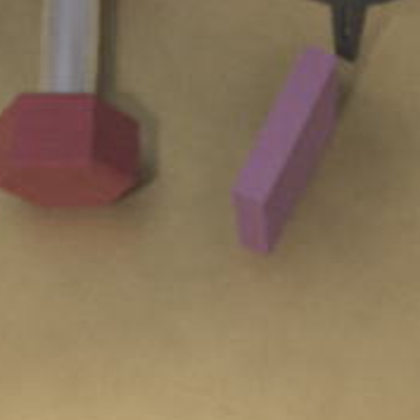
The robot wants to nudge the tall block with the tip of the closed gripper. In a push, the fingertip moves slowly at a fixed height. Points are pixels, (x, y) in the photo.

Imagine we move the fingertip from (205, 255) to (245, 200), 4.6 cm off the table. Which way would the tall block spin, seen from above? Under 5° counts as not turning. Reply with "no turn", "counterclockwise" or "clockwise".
no turn
